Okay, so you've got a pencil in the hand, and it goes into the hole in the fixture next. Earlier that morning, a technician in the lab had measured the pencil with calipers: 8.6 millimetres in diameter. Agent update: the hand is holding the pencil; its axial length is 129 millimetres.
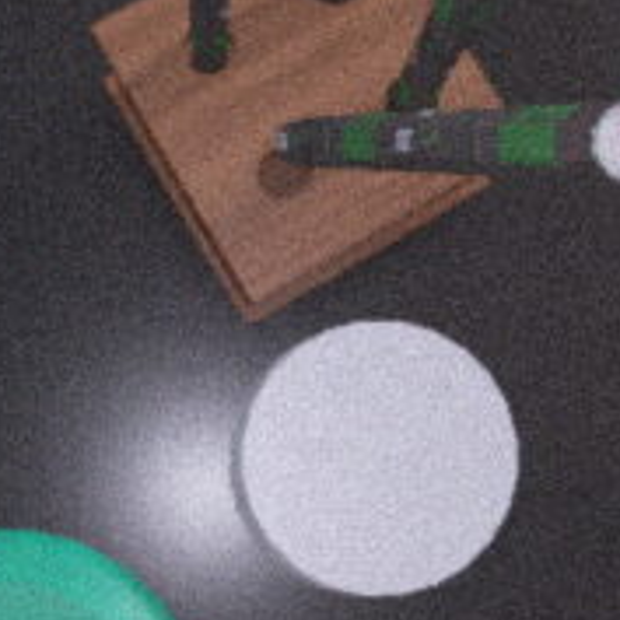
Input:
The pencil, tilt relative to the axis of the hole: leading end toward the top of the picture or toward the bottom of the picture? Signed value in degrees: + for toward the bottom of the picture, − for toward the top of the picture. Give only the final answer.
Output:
-13.1
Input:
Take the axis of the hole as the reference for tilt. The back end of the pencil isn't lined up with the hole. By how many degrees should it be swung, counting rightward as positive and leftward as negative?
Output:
-16.8°
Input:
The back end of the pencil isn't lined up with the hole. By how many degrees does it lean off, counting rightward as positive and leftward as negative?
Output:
+16.8°
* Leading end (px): (268, 142)
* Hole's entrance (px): (283, 173)
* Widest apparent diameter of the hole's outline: 55 px
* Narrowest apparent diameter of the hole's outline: 54 px
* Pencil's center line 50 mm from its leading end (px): (378, 142)
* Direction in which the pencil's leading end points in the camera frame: [-0.38, 0.00, 0.92]
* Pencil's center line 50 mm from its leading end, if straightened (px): (283, 59)
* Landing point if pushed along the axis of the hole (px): (262, 175)
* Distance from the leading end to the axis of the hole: 4.3 mm
